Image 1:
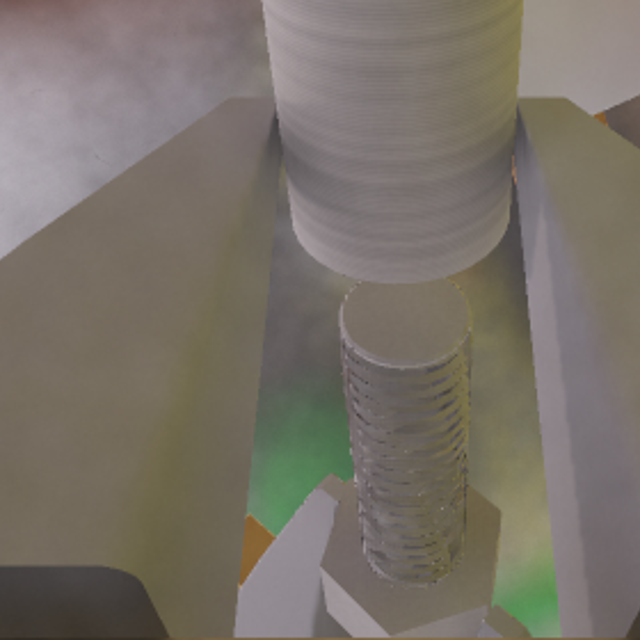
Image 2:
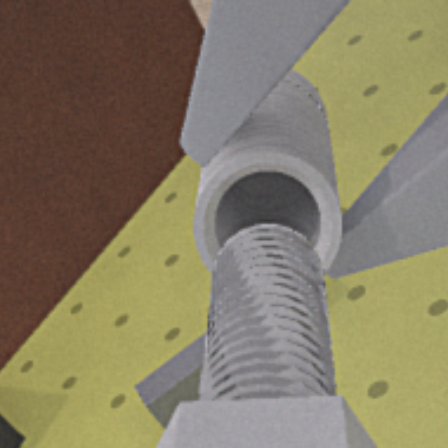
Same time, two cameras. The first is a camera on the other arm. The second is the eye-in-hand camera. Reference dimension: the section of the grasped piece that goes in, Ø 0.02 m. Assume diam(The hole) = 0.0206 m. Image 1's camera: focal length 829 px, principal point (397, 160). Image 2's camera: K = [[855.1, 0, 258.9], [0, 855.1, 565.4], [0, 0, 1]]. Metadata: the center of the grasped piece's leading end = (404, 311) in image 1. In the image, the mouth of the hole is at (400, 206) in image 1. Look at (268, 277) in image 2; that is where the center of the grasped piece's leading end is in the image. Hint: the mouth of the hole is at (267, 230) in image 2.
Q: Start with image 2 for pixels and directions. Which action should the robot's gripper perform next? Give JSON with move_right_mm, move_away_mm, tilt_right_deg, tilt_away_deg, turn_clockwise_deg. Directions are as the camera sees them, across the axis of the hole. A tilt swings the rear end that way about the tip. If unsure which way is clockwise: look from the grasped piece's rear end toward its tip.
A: {"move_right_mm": -0.2, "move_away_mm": 0.0, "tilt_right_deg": 0, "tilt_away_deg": 0, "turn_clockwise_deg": 0}
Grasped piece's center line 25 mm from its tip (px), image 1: (408, 418)
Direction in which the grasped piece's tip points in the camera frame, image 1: [-0.03, -0.80, -0.59]
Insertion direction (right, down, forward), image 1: [-0.03, -0.80, -0.59]
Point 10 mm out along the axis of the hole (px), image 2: (267, 253)
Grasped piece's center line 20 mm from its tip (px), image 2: (268, 335)
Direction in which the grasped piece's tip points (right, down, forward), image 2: [0.01, -0.70, 0.71]
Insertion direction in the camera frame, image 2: [0.01, -0.70, 0.71]
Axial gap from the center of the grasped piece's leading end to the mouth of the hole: 1.95 cm
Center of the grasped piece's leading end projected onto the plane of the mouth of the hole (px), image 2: (268, 230)
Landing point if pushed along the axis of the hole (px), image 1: (401, 207)
